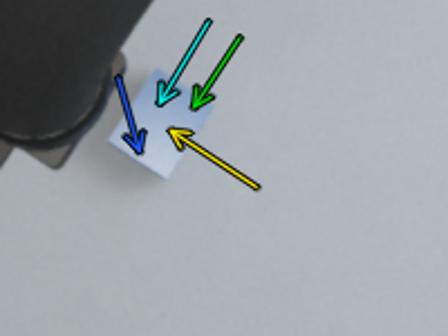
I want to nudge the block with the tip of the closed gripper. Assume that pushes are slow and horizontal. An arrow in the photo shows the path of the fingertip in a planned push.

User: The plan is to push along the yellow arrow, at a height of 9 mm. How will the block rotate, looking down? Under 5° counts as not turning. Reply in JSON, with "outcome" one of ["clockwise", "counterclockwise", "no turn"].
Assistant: {"outcome": "no turn"}
